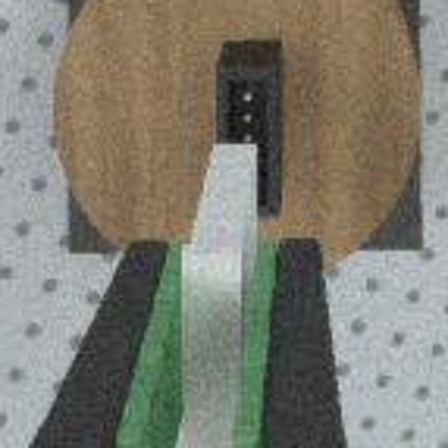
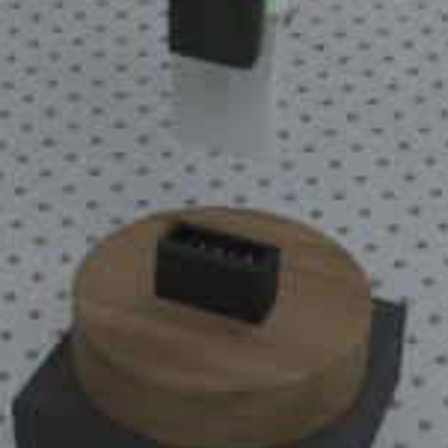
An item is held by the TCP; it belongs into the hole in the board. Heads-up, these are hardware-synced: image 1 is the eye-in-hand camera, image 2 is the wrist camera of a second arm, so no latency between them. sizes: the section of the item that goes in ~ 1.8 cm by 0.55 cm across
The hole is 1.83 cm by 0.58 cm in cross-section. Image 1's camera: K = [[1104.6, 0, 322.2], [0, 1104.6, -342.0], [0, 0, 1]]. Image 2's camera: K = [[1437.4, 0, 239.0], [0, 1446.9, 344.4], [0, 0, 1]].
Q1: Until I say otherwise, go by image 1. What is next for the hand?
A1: It's lined up and straight, so slide it straight in.
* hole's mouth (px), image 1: (247, 143)
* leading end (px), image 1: (235, 214)
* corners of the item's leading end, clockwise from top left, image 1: (213, 142), (256, 142), (257, 286), (214, 286)
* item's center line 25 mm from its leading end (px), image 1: (215, 332)
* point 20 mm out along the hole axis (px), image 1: (236, 210)
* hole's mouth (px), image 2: (218, 244)
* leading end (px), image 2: (223, 144)
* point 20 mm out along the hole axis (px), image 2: (223, 150)
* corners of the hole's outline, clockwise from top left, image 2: (179, 224), (270, 248), (259, 265), (166, 240)
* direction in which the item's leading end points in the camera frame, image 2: [-0.05, 0.77, 0.63]
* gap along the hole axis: 21.1 mm
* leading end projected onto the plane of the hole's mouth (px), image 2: (218, 244)
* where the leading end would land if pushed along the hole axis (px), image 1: (247, 143)
